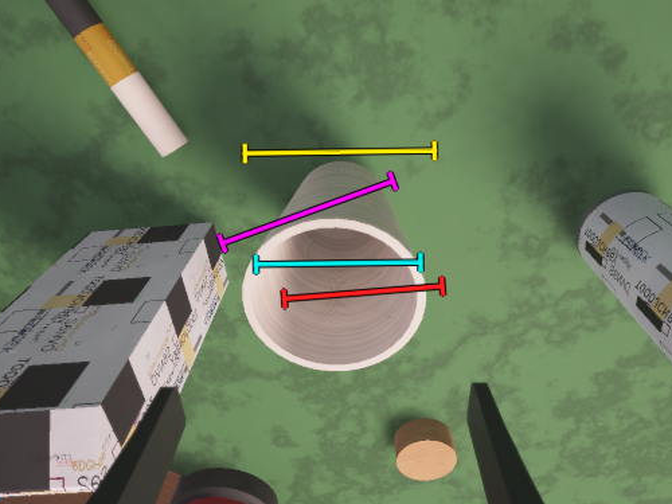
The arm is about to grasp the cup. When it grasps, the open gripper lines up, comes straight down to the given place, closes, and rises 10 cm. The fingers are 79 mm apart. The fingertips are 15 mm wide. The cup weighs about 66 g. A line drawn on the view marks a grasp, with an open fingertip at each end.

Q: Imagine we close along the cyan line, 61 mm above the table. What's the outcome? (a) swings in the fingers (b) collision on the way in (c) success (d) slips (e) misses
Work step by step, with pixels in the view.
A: Open fingertips: [256, 264] and [420, 262]
Way in: clear.
The fingers overlap it by 40 mm from their tips.
Width at the pads: 72 mm
Once gripped, the pads press on it head-on.
Weight: about 66 g
Center of mass: [338, 241], 6 mm horizontally from the middle of where it's gripped
The pads can hold that.
Answer: c
